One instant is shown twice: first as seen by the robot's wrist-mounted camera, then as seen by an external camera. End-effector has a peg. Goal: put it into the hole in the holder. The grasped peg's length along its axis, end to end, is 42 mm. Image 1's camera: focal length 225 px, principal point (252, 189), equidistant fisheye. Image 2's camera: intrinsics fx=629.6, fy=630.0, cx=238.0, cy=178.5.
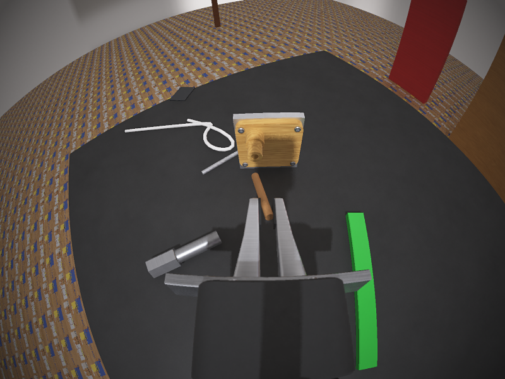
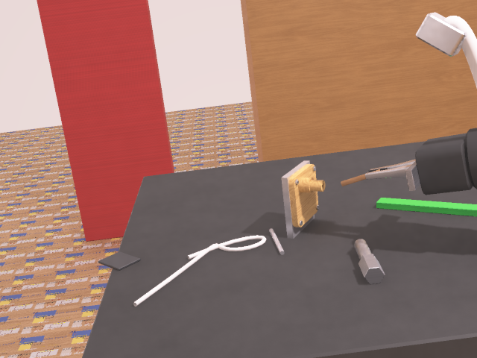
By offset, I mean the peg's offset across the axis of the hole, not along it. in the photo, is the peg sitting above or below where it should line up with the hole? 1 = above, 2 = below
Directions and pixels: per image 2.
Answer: 1

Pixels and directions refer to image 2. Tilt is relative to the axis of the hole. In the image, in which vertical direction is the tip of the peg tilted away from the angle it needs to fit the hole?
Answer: Down

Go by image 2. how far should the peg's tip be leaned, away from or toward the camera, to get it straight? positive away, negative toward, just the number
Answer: +6°

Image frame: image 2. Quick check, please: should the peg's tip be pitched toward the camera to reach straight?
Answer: No

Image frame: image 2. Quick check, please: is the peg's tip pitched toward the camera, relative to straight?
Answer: Yes
